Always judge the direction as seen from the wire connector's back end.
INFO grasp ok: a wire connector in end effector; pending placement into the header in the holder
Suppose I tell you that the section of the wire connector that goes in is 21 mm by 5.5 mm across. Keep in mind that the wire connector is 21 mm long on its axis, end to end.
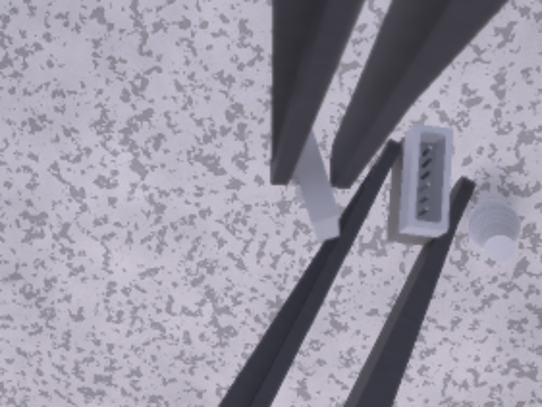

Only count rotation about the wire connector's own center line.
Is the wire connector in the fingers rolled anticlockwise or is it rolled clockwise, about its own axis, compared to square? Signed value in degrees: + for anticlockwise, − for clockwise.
+17
